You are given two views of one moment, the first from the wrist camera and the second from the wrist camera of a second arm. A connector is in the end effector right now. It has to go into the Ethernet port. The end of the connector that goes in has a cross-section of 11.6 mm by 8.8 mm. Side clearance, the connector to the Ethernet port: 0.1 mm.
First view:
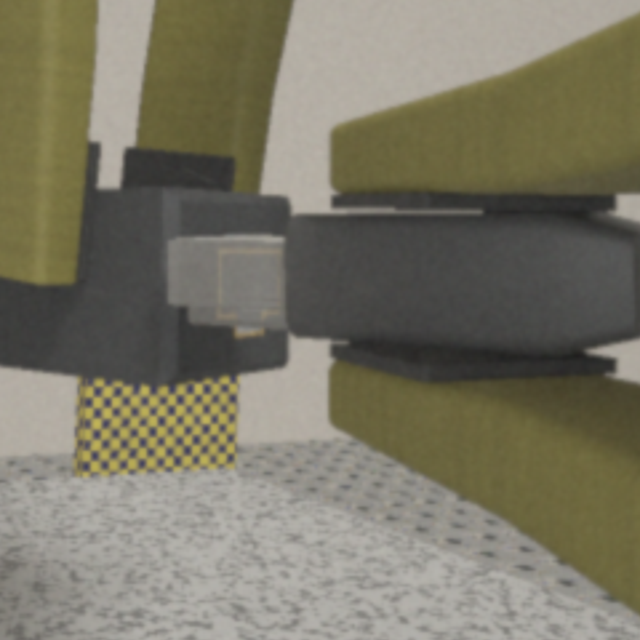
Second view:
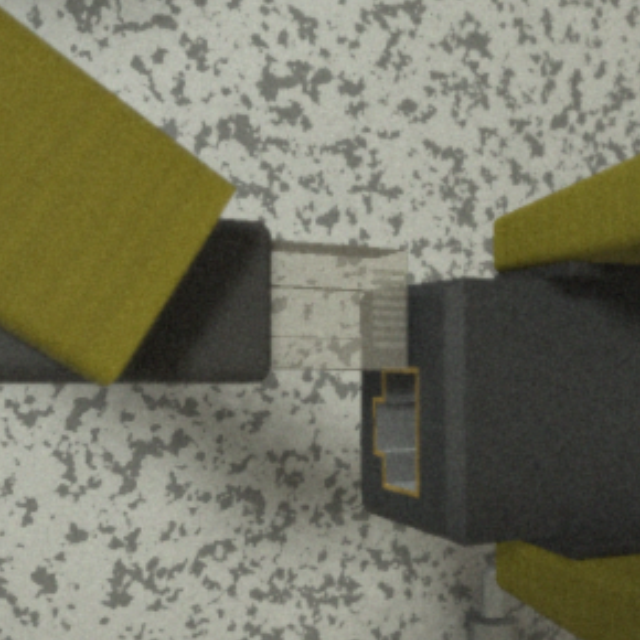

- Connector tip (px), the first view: (200, 269)
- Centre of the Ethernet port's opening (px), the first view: (250, 282)
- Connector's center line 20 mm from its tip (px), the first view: (367, 274)
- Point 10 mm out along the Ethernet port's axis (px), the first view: (326, 286)
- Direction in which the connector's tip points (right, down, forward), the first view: [-0.77, 0.03, 0.63]
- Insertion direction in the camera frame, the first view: [-0.79, 0.01, 0.62]
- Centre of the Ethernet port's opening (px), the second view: (400, 429)
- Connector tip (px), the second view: (393, 312)
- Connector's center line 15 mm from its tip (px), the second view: (250, 306)
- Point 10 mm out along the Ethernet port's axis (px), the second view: (309, 434)
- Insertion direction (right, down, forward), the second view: [0.89, 0.00, 0.45]
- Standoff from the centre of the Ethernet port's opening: 1.7 mm
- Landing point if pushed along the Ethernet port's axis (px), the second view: (407, 312)
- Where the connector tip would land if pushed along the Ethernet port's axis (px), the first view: (188, 268)
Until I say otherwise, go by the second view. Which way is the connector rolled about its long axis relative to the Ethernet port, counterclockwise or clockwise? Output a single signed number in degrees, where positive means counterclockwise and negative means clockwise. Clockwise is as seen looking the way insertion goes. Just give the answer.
+2.2
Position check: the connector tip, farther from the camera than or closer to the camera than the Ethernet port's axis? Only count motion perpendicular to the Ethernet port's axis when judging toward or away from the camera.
Closer
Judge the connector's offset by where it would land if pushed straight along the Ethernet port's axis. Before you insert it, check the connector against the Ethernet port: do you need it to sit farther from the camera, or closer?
Farther
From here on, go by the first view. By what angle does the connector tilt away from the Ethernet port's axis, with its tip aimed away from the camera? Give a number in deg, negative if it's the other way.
+1.4
